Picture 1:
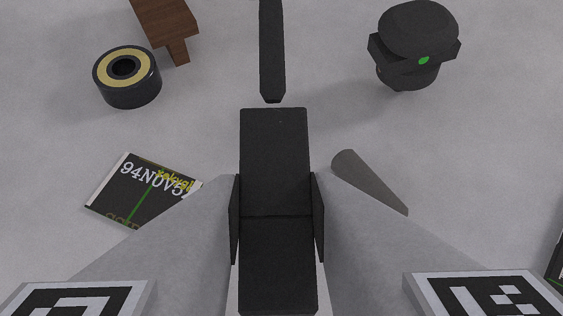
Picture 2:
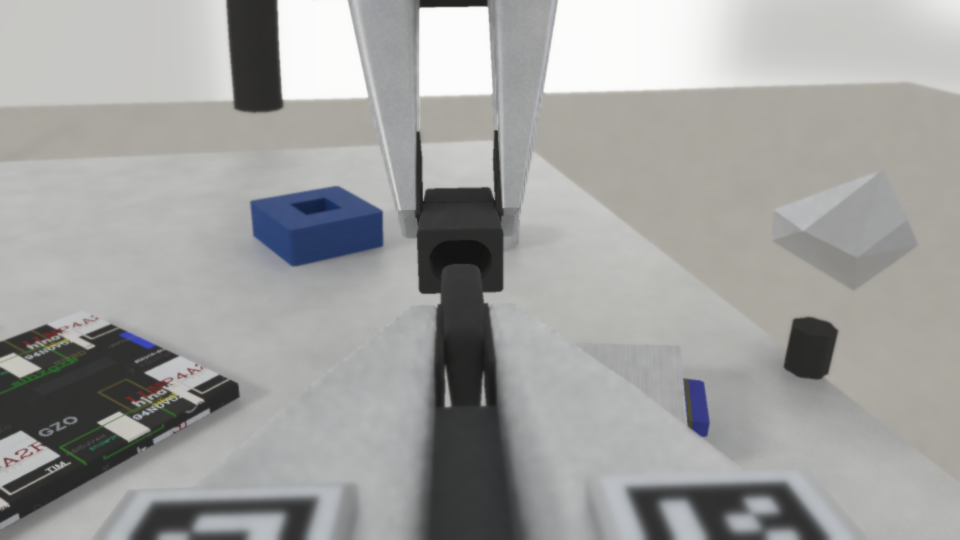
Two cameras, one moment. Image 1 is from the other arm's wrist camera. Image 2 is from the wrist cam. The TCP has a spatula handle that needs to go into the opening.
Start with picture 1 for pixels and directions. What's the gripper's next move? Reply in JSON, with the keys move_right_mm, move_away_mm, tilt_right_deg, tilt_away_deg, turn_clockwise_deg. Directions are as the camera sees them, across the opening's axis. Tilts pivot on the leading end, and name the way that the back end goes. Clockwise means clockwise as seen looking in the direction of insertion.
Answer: {"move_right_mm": 0.0, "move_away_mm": 0.0, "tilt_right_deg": 0, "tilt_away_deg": 0, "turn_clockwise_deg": 0}
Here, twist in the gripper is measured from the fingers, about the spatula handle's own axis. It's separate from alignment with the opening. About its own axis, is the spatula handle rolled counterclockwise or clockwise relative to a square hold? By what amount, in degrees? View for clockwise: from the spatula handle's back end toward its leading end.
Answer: 0°
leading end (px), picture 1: [273, 101]
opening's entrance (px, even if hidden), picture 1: [273, 119]
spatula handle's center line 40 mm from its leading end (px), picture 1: [270, 10]
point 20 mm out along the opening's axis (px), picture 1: [272, 70]
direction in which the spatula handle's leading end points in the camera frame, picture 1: [0.03, 0.91, -0.41]
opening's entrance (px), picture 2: [460, 261]
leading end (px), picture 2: [460, 269]
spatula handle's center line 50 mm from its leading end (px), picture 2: [463, 342]
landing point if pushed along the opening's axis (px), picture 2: [460, 261]
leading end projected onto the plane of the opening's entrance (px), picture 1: [273, 119]
